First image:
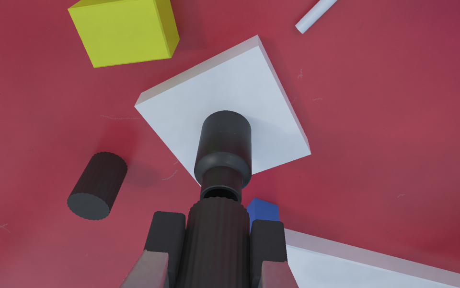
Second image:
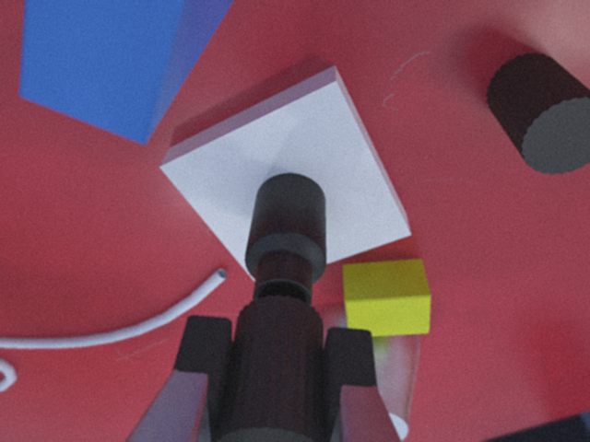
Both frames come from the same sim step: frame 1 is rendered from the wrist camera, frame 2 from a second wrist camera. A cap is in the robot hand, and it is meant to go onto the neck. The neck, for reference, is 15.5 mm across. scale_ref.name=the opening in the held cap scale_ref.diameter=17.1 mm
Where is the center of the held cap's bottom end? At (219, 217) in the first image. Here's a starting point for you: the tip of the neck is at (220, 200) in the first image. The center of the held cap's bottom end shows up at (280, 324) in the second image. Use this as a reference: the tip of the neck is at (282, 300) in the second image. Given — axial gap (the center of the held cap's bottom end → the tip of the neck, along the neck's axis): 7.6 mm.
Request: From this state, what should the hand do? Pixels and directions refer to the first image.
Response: It's lined up and straight, so guide it straight on.
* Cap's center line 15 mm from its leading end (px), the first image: (215, 256)
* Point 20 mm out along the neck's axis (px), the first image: (216, 248)
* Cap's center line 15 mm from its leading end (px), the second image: (275, 379)
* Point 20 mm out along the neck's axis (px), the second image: (276, 369)
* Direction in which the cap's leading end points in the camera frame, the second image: [0.04, -0.63, 0.78]
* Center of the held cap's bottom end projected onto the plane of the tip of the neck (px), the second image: (282, 300)
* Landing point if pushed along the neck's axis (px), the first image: (220, 200)
